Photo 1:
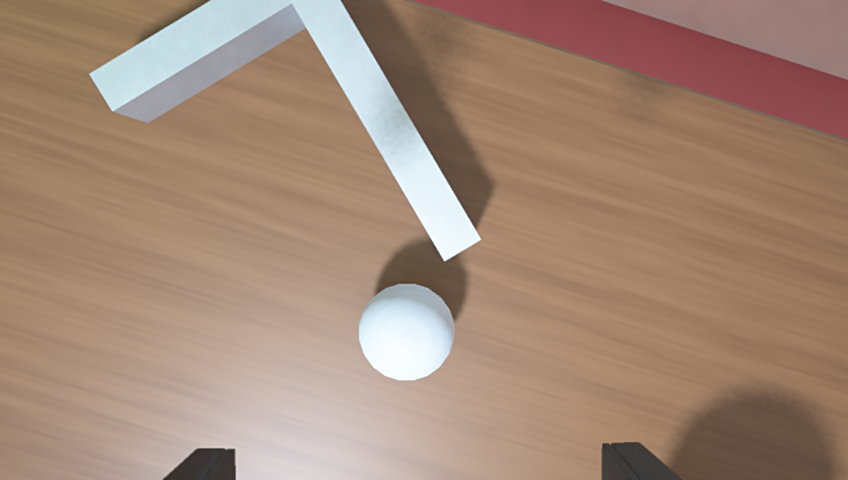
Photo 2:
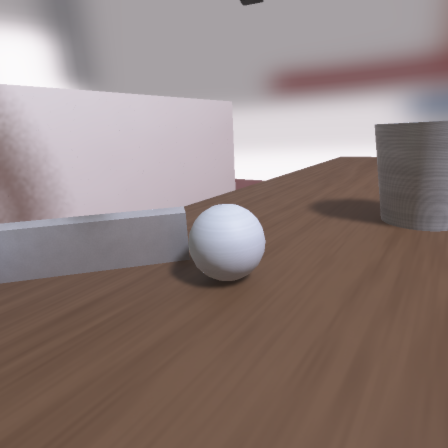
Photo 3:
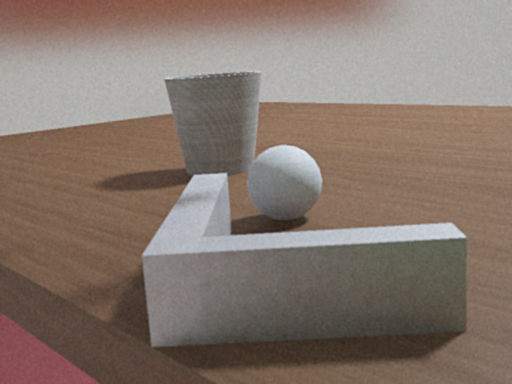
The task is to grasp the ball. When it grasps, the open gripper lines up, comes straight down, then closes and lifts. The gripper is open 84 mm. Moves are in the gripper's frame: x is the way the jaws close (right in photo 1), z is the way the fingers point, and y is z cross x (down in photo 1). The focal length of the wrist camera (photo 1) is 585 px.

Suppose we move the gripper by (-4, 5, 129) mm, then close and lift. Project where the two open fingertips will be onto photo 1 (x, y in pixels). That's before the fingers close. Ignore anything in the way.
(316, 356) and (502, 354)

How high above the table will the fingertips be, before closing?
26 mm

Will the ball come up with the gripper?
Yes.

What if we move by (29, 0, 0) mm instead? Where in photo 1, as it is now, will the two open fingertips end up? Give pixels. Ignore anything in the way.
(363, 472) and (725, 467)

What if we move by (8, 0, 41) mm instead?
(305, 413) and (585, 410)
